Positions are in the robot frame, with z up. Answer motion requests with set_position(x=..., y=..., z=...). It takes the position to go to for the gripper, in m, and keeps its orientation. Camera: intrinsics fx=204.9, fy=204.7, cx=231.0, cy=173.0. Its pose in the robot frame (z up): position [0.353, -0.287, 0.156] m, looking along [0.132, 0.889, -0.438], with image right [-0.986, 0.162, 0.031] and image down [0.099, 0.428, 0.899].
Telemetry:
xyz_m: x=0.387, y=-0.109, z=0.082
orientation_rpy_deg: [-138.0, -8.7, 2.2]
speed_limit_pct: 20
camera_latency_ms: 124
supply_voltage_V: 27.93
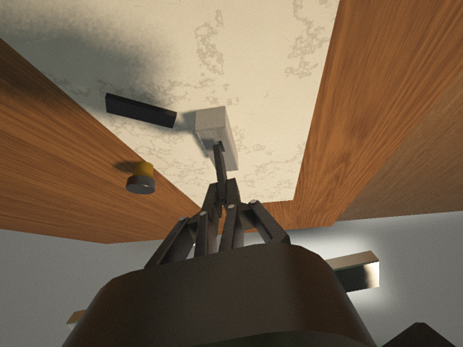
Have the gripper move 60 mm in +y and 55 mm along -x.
set_position(x=0.332, y=-0.049, z=0.082)
